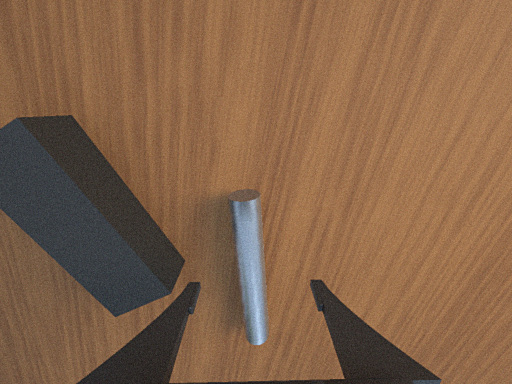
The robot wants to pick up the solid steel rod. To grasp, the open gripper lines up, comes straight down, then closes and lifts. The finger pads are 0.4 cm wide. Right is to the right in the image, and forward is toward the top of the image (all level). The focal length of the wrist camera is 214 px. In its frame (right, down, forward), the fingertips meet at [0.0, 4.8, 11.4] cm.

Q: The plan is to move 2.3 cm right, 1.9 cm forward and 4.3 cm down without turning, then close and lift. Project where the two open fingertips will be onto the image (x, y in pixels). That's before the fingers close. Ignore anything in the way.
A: [245, 214] and [330, 212]

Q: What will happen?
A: A finger hits the solid steel rod on the way in.

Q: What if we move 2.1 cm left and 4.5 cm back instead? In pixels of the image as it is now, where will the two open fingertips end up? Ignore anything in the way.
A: [173, 341] and [269, 339]

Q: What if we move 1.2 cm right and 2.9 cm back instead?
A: [225, 323] and [325, 320]

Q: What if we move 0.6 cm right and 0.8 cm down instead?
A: [214, 273] and [317, 271]

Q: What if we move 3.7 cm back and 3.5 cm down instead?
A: [216, 286] and [293, 285]
